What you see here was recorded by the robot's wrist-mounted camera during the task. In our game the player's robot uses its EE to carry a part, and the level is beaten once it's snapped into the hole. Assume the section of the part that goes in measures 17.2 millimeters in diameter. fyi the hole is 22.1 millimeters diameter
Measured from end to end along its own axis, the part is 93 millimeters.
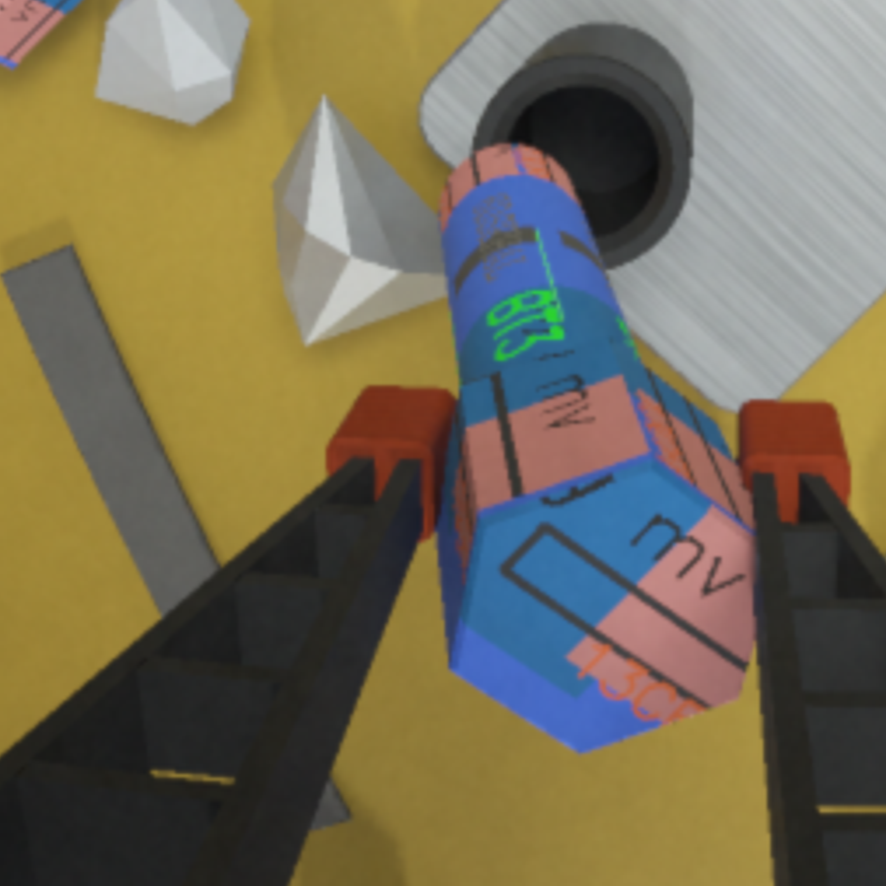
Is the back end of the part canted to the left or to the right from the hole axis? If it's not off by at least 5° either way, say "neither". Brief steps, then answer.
Tip at [508, 212]
50 mm back along its center line: [549, 376]
If it were straight, that would be at [445, 322]
The difference has a component of 99.7 px to the right
At about 10.54 px/mm, that's 99.7 / 10.54 = 9.5 mm
Its back end leans asin(9.5 / 50) = 11° that way, so its tip points to the left
=> right
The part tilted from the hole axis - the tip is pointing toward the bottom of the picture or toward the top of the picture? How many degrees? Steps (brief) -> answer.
Tip at [508, 212]
50 mm back along its center line: [549, 376]
If it were straight, that would be at [445, 322]
The difference has a component of 58.8 px toward the bottom of the picture
At about 10.25 px/mm, that's 58.8 / 10.25 = 5.7 mm
Its back end leans asin(5.7 / 50) = 7° that way, so its tip points toward the top of the picture
=> up, 7°
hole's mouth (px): [580, 165]
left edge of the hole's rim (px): [502, 166]
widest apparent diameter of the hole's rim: 157 px
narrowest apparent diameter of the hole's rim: 154 px
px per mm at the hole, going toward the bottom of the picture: 7.0
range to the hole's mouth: 22.8 cm
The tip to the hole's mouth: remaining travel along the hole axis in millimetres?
Can't tell exactly from nearly end-on: roughly 13 to 37 mm. A side view would help.
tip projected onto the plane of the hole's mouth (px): [532, 170]
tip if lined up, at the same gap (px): [562, 206]
